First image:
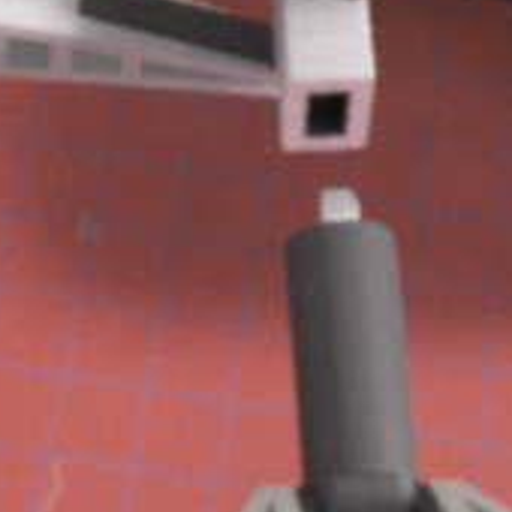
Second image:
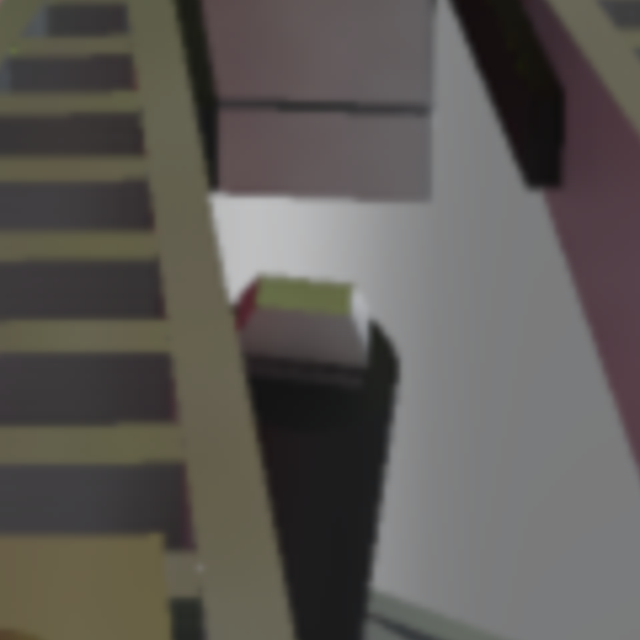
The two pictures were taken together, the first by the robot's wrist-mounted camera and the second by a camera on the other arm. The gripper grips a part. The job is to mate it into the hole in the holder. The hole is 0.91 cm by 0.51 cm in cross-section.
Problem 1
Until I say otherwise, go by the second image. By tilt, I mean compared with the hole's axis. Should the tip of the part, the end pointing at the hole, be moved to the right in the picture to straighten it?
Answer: No
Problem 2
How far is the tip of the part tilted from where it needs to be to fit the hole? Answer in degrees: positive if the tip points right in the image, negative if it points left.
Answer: +4.9°
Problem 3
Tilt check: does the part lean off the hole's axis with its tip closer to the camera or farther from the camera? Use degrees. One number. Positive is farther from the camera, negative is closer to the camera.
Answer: -1.0
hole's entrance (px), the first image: [327, 115]
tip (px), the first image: [335, 202]
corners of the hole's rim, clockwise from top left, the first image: [306, 91], [352, 90], [346, 137], [302, 138]
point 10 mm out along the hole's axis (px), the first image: [333, 190]
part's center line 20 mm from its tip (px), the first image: [350, 373]
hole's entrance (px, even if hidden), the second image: [313, 146]
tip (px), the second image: [305, 294]
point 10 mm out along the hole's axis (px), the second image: [313, 279]
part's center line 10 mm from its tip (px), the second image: [291, 417]
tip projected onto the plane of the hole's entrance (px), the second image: [305, 144]
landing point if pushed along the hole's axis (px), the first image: [327, 117]
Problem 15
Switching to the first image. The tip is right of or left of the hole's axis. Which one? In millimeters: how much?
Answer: 0.0 mm
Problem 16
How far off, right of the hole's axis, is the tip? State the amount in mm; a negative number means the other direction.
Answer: 0.0
